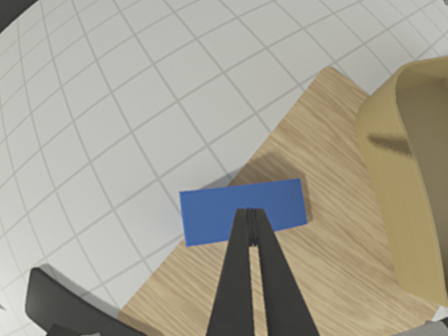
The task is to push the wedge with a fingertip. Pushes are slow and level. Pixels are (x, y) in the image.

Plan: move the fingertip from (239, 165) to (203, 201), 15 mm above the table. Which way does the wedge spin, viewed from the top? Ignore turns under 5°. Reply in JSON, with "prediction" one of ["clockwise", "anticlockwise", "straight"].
{"prediction": "anticlockwise"}
